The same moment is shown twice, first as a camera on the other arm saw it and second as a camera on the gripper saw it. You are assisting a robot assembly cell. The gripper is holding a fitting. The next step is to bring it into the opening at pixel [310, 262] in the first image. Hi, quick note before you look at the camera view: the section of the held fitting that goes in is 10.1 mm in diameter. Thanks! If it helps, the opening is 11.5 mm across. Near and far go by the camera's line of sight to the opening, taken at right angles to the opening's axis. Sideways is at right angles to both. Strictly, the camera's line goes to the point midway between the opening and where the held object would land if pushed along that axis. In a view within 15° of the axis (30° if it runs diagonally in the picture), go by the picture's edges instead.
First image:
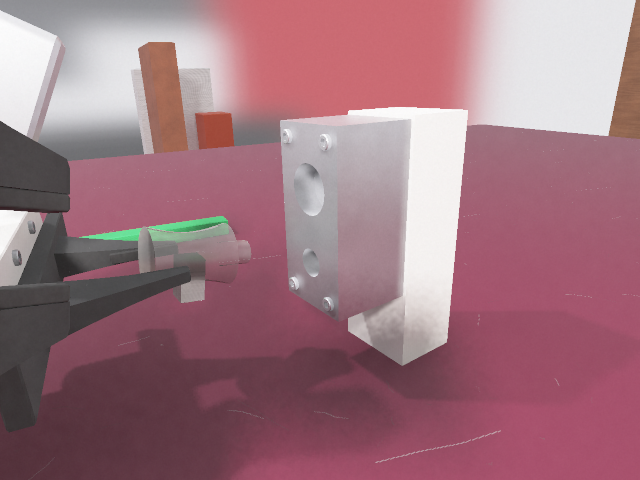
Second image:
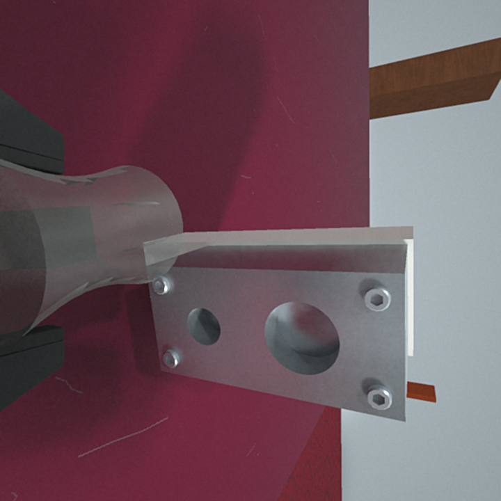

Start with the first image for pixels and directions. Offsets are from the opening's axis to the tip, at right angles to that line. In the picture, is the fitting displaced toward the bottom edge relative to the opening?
No

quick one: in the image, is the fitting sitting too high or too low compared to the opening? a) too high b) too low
a

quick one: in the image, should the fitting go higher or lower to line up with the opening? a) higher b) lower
b

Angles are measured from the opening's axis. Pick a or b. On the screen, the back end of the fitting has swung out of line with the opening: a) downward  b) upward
b

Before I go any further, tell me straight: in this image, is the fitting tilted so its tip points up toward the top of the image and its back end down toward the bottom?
No

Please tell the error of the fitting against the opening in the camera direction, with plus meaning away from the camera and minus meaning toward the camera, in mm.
+29.7 mm

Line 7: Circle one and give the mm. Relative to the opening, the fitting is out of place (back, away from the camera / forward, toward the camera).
Back, away from the camera, 29.7 mm

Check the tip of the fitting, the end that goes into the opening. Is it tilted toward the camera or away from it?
Away from it
